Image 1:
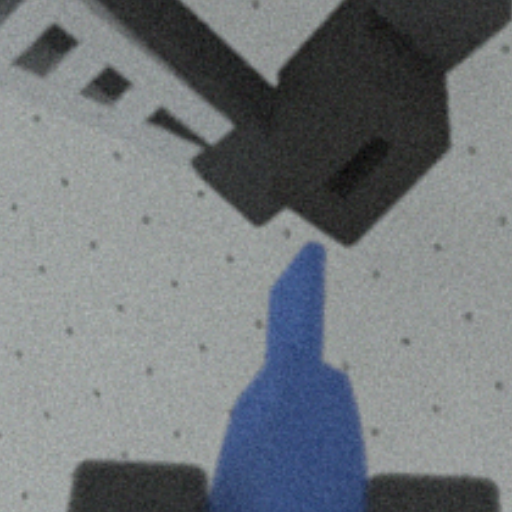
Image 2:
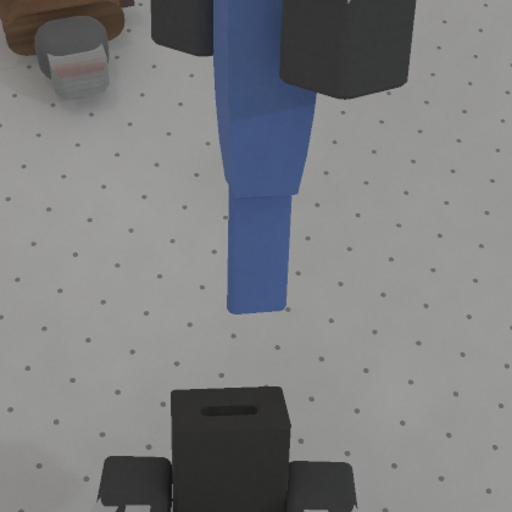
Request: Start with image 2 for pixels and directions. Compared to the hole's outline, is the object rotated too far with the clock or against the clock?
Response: against
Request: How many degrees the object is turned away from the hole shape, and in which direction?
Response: 6° counterclockwise
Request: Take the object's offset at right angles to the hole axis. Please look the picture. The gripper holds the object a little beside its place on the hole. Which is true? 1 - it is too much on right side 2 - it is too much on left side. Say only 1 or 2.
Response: 1
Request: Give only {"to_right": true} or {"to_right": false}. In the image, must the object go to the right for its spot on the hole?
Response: {"to_right": false}
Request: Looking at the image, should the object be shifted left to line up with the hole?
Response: Yes
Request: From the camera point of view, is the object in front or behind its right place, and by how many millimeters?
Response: In front, 4.6 mm
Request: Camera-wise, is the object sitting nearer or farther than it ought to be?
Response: nearer
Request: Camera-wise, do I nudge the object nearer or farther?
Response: farther
